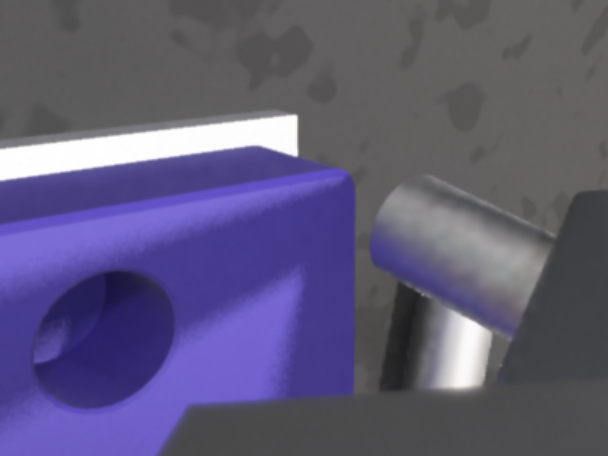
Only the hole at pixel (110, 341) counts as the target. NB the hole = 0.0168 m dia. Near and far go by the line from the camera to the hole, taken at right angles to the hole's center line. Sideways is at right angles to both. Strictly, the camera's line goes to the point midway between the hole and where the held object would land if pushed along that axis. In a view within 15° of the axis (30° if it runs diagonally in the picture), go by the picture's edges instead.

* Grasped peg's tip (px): (407, 224)
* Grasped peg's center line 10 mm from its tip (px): (463, 252)
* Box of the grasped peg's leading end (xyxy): [369, 174, 443, 272]
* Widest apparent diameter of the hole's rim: 155 px
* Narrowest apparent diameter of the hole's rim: 122 px
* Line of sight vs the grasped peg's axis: 56°
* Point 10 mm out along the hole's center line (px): (153, 366)
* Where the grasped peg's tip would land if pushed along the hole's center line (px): (370, 211)
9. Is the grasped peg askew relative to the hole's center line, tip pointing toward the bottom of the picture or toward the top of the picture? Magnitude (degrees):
6° up
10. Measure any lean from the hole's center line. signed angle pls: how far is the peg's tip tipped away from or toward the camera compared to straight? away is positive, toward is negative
-13°
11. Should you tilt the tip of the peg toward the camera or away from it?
away
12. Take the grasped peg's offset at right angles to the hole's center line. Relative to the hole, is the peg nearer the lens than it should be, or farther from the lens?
Farther
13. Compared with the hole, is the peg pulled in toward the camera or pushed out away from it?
Pushed out
